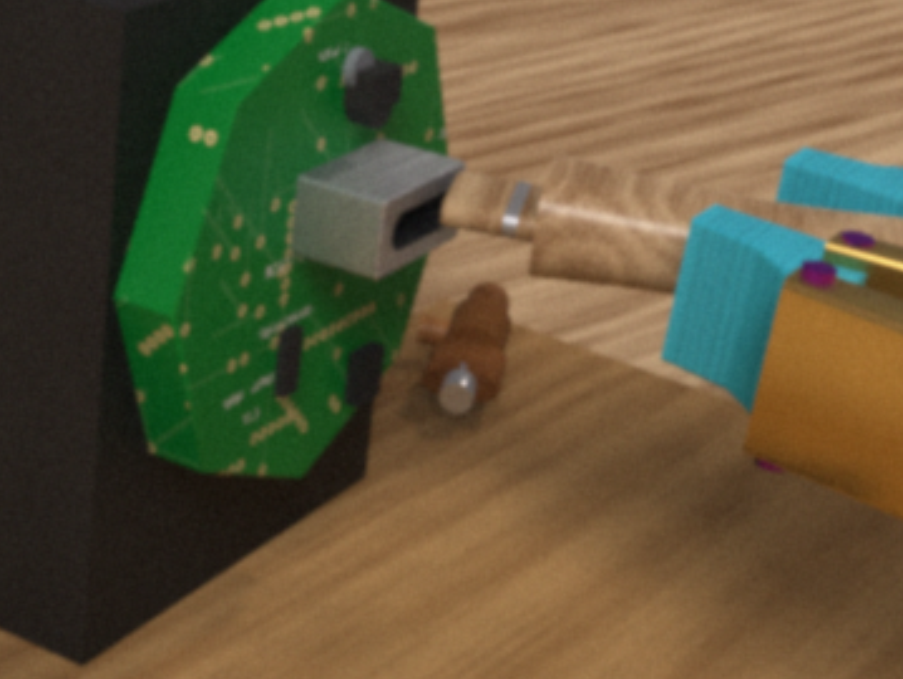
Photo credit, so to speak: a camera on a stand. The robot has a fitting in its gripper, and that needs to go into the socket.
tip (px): (450, 197)
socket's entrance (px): (423, 220)
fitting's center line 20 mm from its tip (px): (583, 221)
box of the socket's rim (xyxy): [392, 192, 452, 248]
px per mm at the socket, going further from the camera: 2.8
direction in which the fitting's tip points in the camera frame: [-0.96, -0.18, 0.23]
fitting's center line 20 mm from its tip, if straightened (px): (571, 231)
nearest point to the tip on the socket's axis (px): (439, 224)
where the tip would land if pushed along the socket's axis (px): (434, 192)
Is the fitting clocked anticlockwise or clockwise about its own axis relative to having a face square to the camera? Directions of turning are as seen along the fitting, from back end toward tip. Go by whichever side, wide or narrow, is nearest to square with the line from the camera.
anticlockwise
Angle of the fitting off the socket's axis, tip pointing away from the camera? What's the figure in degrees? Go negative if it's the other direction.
-18
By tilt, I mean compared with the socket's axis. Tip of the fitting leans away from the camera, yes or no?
No
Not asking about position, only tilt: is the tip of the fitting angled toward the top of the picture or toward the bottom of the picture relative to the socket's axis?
down
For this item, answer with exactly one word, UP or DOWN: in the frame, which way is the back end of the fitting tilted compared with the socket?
UP
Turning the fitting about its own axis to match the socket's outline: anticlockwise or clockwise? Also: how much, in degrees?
0°
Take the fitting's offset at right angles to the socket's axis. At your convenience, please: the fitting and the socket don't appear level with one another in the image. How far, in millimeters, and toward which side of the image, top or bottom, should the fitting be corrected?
Toward the bottom, 4.4 mm
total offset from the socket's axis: 4.5 mm
